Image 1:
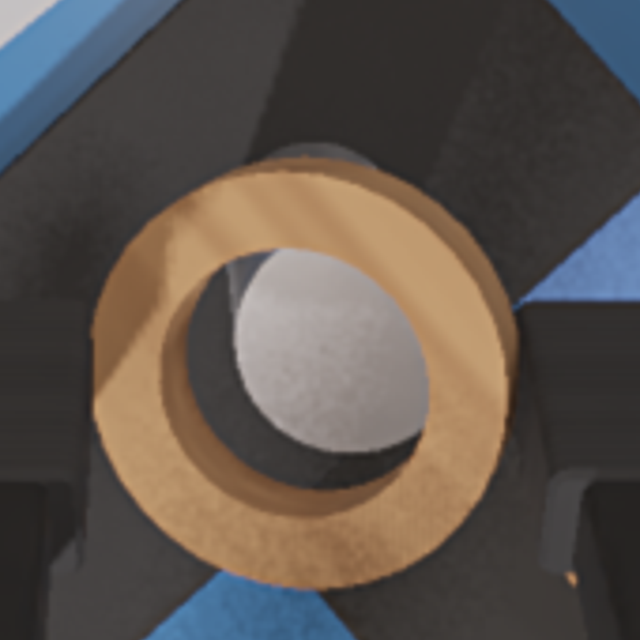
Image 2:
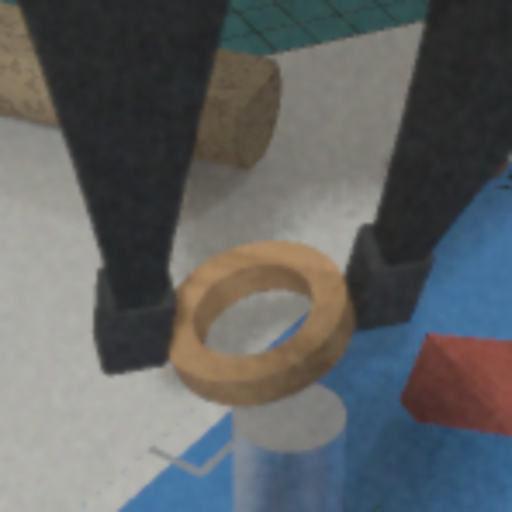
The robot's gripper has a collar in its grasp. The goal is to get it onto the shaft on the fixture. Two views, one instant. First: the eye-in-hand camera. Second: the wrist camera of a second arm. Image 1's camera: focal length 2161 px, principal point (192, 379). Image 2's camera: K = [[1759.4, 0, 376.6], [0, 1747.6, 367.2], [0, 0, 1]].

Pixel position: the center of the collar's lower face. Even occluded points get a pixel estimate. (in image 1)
(314, 362)
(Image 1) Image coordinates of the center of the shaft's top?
(352, 338)
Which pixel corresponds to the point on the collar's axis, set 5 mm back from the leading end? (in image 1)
(296, 380)
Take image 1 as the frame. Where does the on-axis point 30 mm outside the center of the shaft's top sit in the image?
(384, 425)
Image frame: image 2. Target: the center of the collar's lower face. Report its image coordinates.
(263, 335)
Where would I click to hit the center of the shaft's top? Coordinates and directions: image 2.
(289, 414)
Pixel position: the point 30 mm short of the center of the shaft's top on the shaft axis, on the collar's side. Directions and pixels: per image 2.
(291, 271)
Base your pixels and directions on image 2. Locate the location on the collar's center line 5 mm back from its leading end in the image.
(254, 314)
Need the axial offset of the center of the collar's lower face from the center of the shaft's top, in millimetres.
16.8 mm
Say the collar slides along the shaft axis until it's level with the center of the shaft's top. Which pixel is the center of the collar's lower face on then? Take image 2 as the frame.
(263, 413)
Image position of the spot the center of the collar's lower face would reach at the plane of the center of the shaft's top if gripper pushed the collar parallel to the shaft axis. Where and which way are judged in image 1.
(302, 320)
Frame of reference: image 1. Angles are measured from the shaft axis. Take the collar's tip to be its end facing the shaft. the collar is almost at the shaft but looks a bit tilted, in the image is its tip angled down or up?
its tip is angled up.
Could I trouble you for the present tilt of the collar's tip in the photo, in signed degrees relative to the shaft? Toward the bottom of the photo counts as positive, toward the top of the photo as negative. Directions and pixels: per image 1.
-3°
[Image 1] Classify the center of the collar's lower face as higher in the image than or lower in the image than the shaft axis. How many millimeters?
higher, 1.6 mm
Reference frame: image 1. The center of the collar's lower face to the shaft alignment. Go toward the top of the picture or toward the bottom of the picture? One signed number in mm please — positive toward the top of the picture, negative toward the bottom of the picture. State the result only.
-1.6
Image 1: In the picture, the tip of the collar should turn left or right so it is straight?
left
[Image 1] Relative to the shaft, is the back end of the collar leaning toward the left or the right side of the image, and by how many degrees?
Toward the left side, 18 degrees
